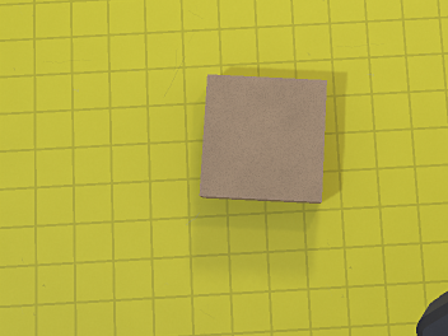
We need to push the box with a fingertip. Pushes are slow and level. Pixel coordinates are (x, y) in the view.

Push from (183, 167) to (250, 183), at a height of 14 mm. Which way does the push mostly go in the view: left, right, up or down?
right

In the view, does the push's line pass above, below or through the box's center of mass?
Below it

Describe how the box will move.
It slides, and turns counterclockwise by about 30° (seen from above).
